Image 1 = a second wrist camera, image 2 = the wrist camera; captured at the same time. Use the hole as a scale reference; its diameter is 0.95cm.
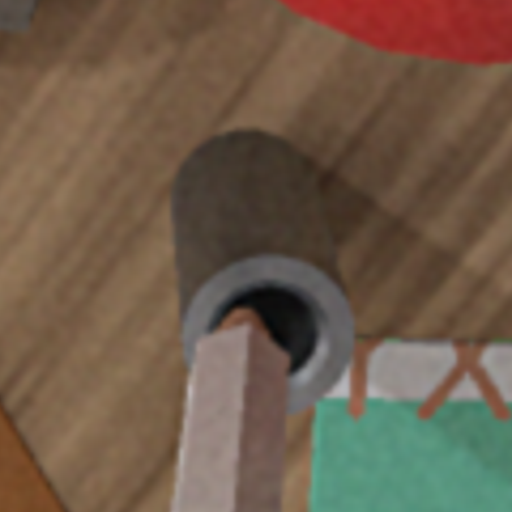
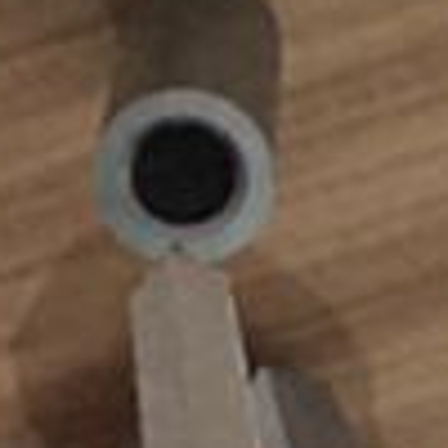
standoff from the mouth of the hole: 3.7 mm

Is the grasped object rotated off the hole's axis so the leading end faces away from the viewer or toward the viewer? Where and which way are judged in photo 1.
toward

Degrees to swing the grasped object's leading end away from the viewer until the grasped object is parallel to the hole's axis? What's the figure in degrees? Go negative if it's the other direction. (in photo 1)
+2

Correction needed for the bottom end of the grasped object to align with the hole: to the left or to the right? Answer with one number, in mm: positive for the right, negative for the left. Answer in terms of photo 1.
+1.7

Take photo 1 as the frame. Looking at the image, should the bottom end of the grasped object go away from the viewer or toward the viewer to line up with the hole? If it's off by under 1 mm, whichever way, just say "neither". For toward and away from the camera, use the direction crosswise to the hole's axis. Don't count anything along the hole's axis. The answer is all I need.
away
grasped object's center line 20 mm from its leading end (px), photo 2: (186, 332)
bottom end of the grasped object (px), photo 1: (244, 306)
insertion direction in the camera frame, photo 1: [0.00, -0.45, 0.89]
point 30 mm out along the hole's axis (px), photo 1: (289, 462)
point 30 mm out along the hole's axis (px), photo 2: (164, 299)
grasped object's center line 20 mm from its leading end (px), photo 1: (236, 396)
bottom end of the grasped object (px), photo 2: (175, 248)
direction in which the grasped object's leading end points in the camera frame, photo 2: [-0.10, -0.45, 0.89]
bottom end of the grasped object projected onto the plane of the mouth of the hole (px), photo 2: (177, 234)
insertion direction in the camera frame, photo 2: [0.00, -0.44, 0.90]
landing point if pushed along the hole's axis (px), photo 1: (242, 293)
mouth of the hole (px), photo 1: (268, 338)
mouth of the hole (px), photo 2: (182, 179)
